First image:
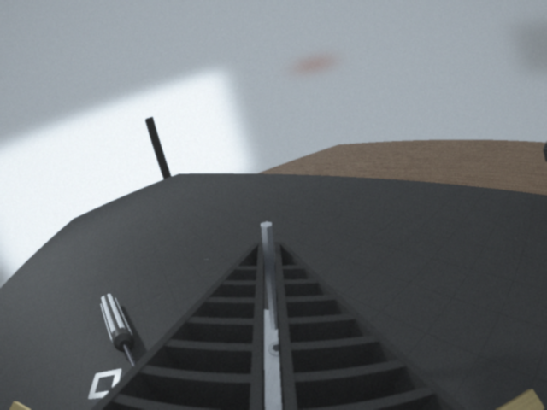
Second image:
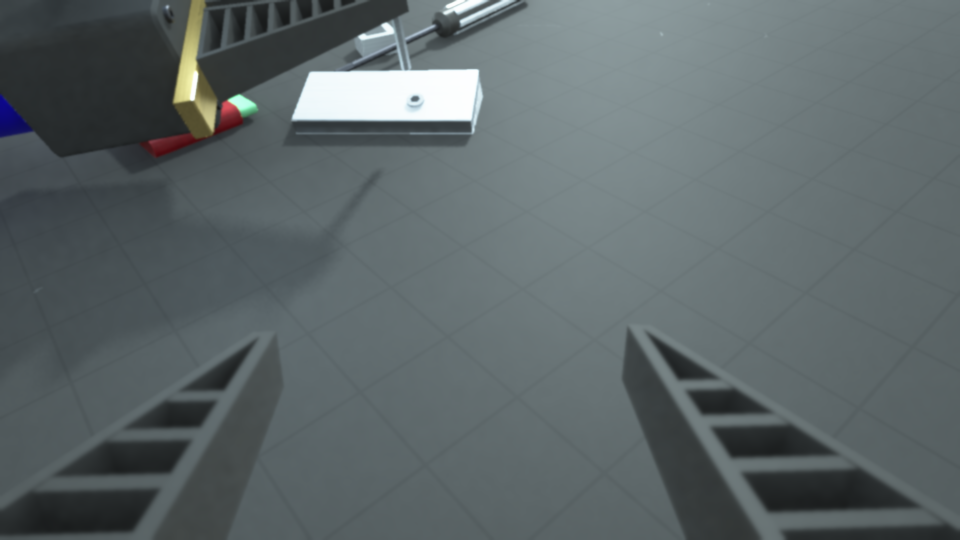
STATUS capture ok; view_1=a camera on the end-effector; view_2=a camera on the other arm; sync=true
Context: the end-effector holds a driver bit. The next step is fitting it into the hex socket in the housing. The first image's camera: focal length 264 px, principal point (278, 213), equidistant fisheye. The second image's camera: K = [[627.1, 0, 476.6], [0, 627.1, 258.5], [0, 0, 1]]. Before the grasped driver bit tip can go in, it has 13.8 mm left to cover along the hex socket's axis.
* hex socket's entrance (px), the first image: (277, 347)
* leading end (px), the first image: (275, 327)
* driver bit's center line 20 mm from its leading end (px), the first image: (271, 285)
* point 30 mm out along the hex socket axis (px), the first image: (277, 293)
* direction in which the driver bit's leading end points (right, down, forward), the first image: [0.05, 0.92, 0.38]
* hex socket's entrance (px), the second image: (415, 98)
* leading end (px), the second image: (406, 69)
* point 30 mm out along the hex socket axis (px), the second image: (400, 32)
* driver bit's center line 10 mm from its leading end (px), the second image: (401, 45)
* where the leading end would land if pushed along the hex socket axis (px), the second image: (413, 97)
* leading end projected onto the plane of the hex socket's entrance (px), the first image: (275, 349)

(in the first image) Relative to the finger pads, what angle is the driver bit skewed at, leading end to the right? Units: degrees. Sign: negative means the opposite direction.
+3

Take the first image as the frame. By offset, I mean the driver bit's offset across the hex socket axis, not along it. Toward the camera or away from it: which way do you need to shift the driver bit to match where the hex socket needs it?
Away

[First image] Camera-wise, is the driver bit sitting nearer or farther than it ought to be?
nearer

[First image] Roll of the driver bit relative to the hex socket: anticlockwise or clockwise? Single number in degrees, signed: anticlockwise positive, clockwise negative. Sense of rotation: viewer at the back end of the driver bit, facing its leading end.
+15

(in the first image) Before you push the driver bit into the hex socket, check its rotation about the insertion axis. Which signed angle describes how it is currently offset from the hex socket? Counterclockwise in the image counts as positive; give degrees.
+15°

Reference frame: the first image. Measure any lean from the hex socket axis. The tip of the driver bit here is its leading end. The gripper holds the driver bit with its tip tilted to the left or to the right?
The tip is tilted to the right.

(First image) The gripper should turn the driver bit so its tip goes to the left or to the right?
So the tip goes to the left.

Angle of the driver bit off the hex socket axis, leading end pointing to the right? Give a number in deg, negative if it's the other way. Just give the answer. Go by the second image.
-1
